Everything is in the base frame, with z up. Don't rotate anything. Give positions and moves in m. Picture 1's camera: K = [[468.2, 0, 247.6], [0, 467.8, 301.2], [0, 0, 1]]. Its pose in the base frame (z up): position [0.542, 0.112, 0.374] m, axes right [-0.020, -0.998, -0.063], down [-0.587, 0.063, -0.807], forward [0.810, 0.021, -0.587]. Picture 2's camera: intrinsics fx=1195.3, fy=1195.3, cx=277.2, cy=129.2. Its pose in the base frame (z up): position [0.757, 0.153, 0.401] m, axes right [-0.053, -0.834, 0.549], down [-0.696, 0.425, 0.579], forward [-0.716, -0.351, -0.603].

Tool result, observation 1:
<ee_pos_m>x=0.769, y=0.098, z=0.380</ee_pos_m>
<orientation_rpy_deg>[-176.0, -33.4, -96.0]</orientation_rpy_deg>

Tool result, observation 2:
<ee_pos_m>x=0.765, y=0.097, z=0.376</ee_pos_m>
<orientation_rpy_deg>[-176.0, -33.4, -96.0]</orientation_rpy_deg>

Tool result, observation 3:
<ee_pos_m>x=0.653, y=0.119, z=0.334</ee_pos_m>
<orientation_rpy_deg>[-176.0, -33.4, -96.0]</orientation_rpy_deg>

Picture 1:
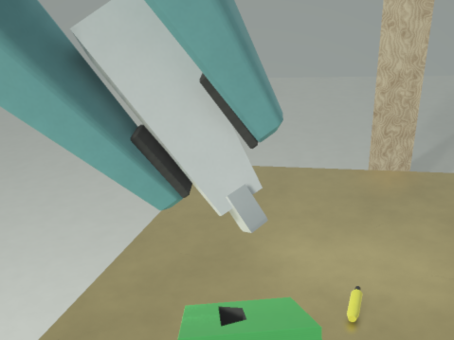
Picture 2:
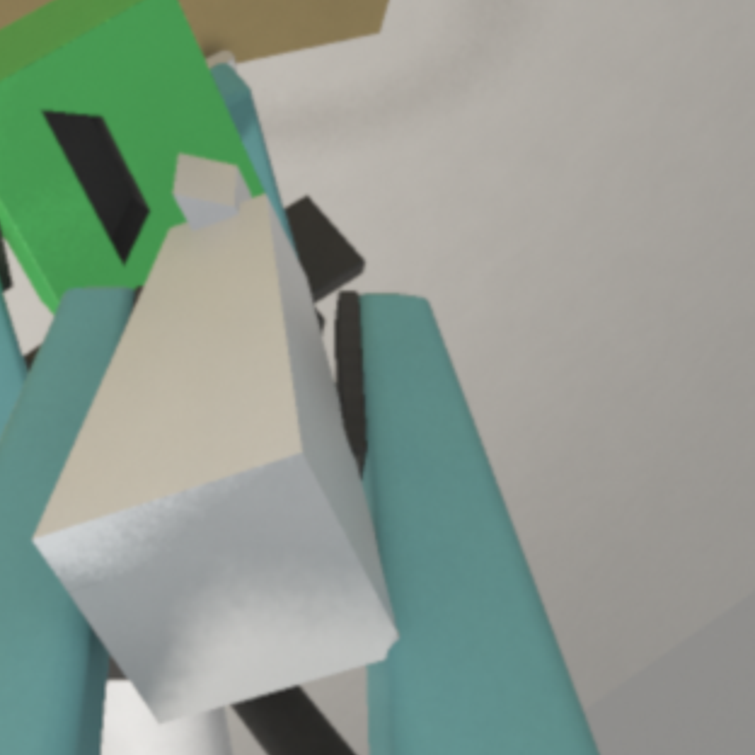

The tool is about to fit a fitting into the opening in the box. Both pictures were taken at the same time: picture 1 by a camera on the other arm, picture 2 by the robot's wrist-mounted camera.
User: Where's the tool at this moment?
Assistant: x=0.653, y=0.119, z=0.334
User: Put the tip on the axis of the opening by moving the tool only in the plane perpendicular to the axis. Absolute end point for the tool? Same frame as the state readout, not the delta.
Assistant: x=0.656, y=0.127, z=0.333
